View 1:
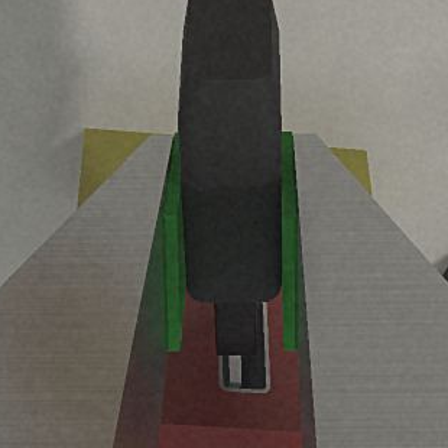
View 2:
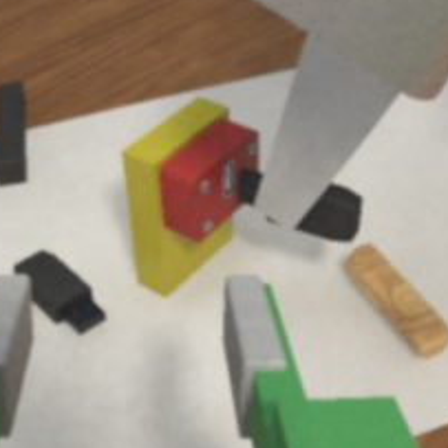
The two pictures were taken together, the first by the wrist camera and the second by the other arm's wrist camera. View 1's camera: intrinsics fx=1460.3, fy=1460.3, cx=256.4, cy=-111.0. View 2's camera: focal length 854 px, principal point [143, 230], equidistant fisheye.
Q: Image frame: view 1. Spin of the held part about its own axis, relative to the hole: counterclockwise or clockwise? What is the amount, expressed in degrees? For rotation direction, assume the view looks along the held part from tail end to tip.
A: Clockwise, 2°
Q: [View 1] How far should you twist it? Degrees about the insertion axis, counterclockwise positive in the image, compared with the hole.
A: +2
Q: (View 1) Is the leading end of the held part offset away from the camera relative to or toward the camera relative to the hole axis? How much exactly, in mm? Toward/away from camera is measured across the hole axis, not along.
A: Away, 1 mm
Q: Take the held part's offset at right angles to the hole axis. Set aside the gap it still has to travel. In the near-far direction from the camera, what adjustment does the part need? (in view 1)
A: Move it nearer the camera.
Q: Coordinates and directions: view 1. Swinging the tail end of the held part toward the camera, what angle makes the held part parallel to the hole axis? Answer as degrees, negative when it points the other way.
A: -1
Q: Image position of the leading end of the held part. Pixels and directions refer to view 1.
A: [236, 313]
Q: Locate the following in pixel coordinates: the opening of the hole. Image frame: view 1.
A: [243, 343]
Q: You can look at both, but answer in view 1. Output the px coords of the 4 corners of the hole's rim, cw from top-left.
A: [221, 298], [262, 301], [266, 390], [223, 387]
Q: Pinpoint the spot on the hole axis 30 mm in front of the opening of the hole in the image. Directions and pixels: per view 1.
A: [281, 157]
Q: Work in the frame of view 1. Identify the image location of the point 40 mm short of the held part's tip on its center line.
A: [229, 46]
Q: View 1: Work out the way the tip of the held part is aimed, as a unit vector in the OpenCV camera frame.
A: [0.01, 0.82, 0.57]
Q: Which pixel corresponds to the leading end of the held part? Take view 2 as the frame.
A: [239, 184]
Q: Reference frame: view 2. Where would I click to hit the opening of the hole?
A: [228, 179]
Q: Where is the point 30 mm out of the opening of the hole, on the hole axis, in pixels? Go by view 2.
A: [304, 211]
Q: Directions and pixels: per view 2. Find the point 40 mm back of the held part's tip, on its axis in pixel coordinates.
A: [350, 217]
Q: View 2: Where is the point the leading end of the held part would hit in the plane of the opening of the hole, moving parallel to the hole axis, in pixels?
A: [231, 180]
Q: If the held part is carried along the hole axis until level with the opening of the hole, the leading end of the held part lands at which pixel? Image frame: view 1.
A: [232, 334]
